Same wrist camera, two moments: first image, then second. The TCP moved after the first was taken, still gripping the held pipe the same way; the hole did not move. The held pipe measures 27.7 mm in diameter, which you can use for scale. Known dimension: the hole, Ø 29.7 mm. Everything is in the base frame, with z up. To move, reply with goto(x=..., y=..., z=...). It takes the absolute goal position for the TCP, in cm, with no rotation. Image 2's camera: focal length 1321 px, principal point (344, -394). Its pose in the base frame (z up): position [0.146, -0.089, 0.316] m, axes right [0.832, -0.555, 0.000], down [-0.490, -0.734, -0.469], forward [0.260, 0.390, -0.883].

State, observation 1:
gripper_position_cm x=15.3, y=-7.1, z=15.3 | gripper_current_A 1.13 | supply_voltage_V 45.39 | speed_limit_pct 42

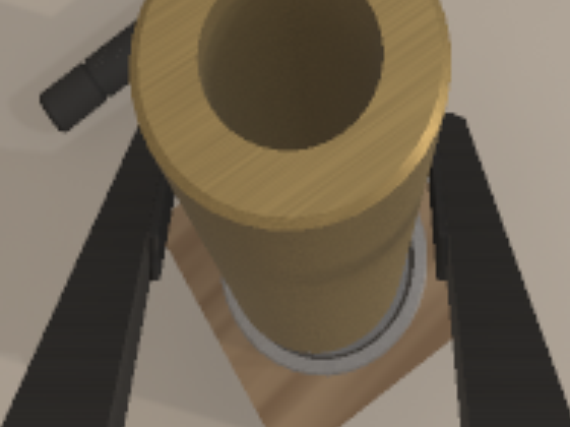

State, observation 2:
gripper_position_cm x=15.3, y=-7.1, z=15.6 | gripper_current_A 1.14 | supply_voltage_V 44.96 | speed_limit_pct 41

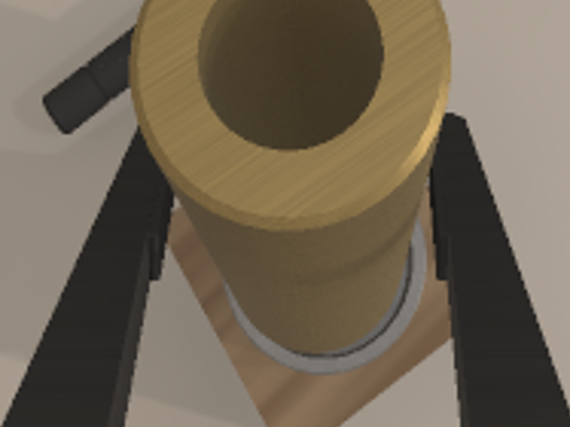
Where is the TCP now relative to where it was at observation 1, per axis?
x=0.0, y=0.0, z=0.3

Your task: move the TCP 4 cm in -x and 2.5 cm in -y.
goto(x=11.3, y=-9.6, z=15.6)

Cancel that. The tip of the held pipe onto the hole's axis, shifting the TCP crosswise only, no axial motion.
goto(x=15.4, y=-7.2, z=15.6)
